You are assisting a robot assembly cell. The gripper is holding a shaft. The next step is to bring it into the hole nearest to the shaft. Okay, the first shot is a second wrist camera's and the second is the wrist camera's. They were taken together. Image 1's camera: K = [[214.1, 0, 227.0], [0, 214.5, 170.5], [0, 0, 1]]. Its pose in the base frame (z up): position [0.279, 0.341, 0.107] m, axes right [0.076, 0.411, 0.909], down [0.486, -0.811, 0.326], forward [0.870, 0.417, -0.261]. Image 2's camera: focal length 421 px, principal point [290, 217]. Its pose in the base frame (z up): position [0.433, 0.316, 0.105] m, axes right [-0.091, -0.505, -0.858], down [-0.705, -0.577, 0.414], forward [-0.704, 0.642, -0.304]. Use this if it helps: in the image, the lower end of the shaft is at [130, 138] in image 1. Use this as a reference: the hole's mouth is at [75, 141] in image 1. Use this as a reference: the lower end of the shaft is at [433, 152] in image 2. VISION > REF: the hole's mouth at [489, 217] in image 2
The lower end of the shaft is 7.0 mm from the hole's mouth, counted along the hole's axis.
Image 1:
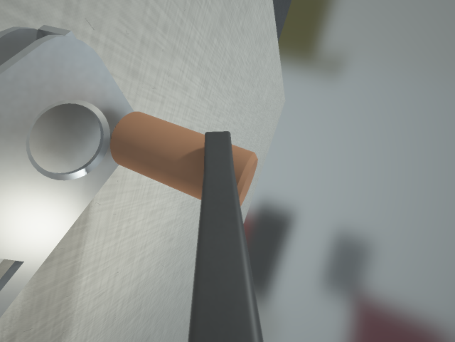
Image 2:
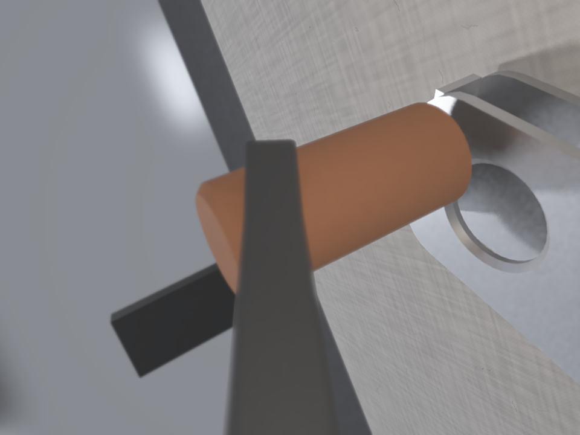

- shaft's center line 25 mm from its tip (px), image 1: [172, 155]
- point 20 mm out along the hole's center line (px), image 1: [112, 156]
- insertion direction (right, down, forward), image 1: [-0.91, -0.33, 0.26]
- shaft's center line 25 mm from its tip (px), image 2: [359, 184]
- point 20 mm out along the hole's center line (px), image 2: [435, 248]
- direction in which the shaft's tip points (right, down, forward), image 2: [0.86, -0.38, 0.34]
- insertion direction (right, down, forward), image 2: [0.86, -0.41, 0.30]
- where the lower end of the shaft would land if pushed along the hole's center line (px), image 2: [453, 143]
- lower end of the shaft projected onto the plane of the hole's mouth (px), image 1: [119, 134]
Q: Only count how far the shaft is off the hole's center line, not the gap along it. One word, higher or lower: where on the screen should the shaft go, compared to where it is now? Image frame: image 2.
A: lower
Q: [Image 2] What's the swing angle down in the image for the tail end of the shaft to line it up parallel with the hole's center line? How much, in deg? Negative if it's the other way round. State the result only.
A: 1.7
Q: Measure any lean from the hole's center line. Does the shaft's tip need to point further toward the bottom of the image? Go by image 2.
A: No
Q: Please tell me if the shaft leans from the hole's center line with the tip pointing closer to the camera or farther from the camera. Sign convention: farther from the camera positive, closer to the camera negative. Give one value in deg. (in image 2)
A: 2.5
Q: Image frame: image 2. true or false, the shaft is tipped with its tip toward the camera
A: false
